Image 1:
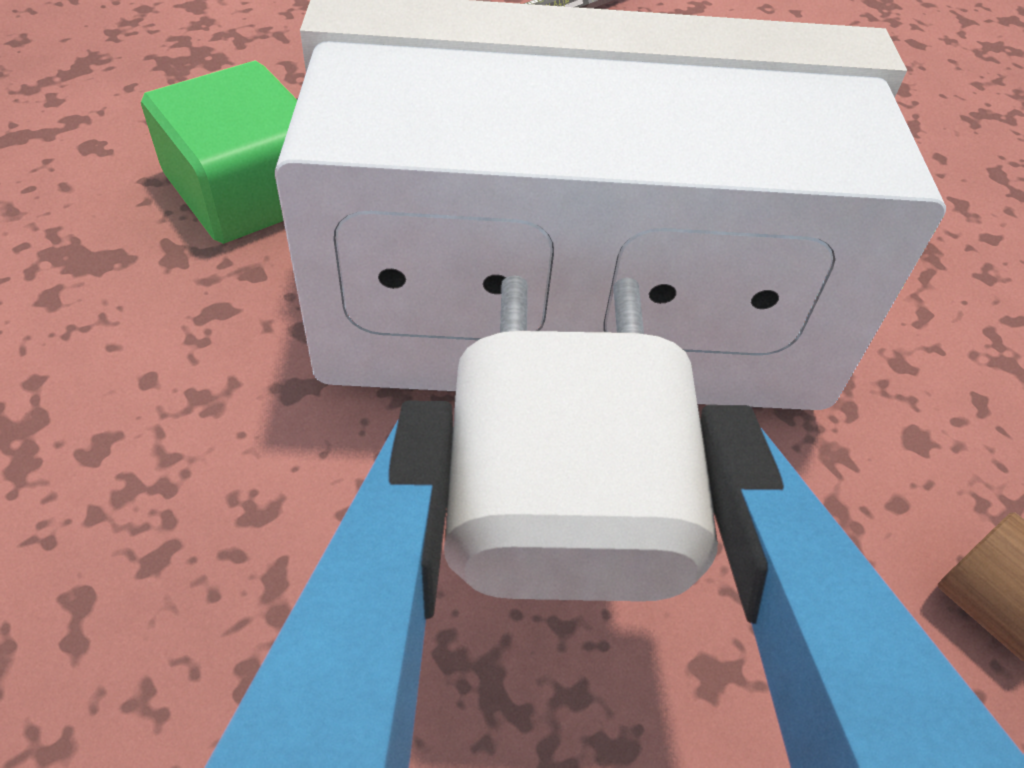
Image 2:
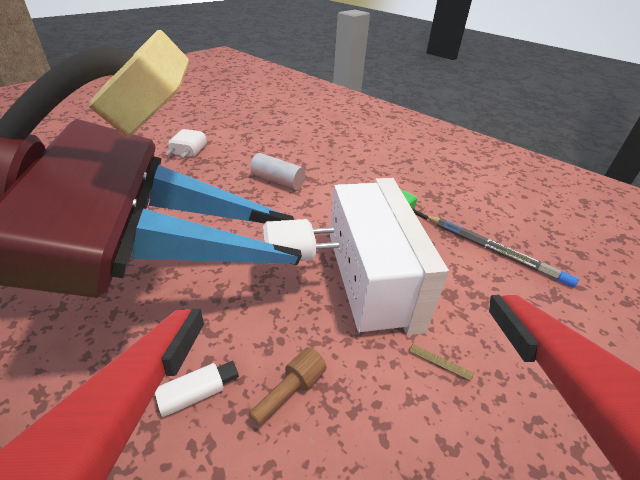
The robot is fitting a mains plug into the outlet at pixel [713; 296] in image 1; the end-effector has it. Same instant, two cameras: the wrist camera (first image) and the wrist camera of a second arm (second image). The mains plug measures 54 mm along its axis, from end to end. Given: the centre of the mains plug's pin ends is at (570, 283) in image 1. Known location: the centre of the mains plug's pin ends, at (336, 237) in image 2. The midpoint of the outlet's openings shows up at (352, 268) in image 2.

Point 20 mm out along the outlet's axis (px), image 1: (729, 380)
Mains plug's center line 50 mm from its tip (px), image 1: (579, 545)
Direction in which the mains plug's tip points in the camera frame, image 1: [0.02, -0.77, 0.63]
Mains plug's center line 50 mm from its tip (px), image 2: (270, 242)
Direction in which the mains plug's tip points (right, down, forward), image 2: [0.98, -0.07, 0.17]
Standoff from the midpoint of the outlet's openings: 6.7 mm
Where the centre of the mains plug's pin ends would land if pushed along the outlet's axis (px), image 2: (344, 236)
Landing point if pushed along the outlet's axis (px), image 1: (569, 257)

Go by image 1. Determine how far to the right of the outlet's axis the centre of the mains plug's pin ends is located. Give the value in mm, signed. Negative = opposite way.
-24.7

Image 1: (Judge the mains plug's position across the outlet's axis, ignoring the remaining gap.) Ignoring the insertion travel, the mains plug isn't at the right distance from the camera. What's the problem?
It's too close to the camera.

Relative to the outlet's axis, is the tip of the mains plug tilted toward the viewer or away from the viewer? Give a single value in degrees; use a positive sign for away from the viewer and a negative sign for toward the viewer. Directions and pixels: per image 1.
0

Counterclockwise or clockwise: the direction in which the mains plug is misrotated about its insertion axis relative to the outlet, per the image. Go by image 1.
counterclockwise

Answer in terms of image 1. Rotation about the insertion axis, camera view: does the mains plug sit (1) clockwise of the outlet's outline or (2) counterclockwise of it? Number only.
2
